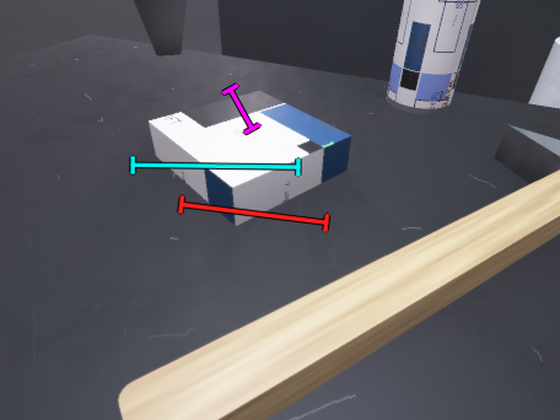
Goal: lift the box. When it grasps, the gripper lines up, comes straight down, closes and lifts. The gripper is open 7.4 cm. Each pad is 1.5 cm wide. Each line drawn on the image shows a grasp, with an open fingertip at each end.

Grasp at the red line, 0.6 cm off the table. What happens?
It slips out as the fingers close.
